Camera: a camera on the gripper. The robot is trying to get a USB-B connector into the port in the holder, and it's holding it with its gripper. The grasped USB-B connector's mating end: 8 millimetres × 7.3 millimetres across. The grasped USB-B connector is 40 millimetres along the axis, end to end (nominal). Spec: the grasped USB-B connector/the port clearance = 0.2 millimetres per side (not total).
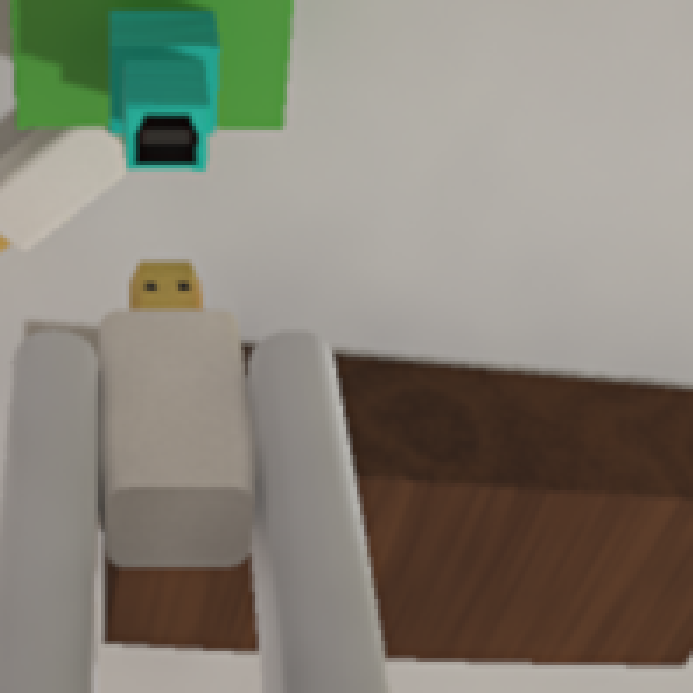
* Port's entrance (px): (166, 139)
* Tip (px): (164, 288)
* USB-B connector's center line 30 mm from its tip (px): (175, 457)
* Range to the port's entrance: 16.8 cm
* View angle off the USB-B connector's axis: 31.0°
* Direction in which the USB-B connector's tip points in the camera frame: [0.00, -0.57, 0.82]
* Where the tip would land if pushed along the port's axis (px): (158, 139)
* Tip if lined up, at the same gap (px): (174, 288)
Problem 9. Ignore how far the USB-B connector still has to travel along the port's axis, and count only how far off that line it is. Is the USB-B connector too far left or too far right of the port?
left
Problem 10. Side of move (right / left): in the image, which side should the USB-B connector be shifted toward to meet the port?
Right
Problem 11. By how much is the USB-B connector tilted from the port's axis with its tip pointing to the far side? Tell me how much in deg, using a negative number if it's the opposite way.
7.0
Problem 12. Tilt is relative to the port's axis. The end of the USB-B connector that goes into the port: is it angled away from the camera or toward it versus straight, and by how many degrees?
Away from the camera, 7.0°
